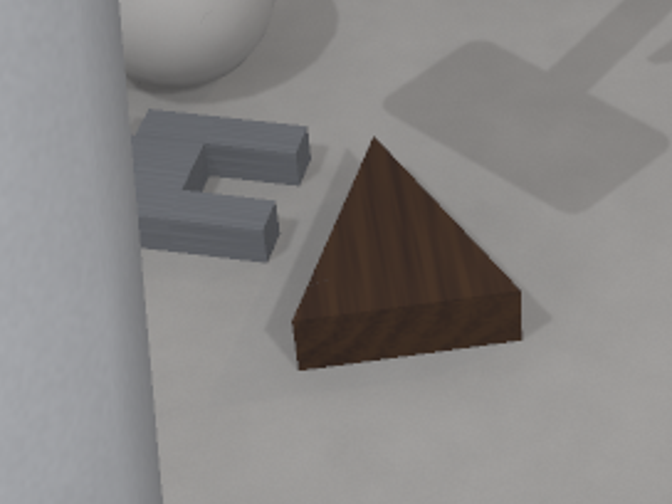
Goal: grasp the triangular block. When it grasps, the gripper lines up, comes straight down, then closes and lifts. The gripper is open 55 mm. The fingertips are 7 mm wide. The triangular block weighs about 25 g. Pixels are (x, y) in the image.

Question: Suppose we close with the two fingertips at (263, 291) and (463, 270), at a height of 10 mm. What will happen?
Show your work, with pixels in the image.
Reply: Way in: a finger hits the triangular block at (470, 239).
Answer: A finger hits the triangular block on the way in.
